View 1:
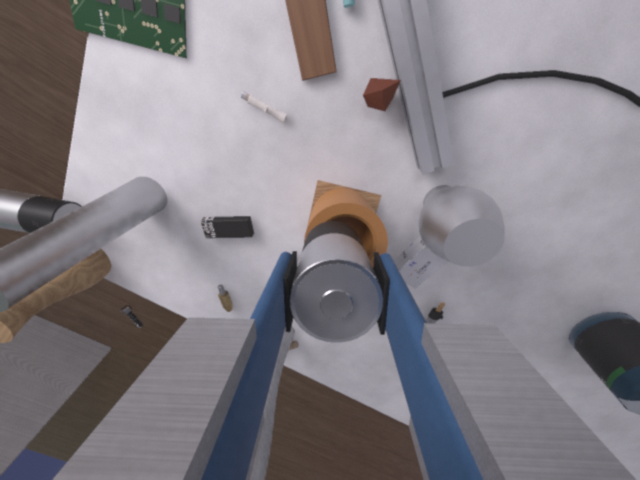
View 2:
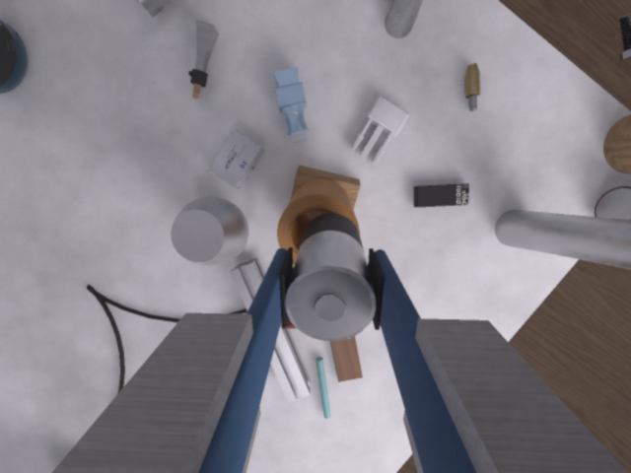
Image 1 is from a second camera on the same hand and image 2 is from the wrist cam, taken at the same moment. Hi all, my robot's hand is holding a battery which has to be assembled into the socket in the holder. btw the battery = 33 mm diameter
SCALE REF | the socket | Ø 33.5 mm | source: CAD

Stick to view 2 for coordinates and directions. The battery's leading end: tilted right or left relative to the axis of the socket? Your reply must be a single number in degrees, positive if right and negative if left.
+1

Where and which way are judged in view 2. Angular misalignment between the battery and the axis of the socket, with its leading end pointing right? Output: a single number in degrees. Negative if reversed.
+1

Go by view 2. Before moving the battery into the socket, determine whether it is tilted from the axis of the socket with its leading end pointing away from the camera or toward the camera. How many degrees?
2° toward

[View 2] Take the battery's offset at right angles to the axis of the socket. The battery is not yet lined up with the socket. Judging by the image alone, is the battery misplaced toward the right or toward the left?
Toward the right

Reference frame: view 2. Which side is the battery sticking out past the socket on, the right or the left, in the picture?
right

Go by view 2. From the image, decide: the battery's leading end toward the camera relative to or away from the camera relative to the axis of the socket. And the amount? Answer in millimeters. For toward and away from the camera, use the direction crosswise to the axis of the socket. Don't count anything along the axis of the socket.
0 mm

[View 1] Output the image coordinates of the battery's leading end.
(332, 249)

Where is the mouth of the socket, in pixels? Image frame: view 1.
(345, 244)

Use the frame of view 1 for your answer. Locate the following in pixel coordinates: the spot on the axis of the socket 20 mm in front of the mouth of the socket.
(347, 256)

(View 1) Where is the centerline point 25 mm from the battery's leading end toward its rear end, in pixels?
(333, 265)

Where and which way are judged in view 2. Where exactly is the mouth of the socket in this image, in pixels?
(318, 235)

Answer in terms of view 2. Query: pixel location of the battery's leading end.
(331, 240)

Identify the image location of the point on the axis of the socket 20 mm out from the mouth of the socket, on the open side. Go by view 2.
(316, 248)

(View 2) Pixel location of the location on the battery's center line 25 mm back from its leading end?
(330, 260)

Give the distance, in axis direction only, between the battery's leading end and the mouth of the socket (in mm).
8

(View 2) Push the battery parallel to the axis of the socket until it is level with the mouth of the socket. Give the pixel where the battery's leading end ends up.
(331, 235)

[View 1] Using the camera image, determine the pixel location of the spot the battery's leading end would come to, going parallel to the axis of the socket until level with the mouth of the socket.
(332, 244)
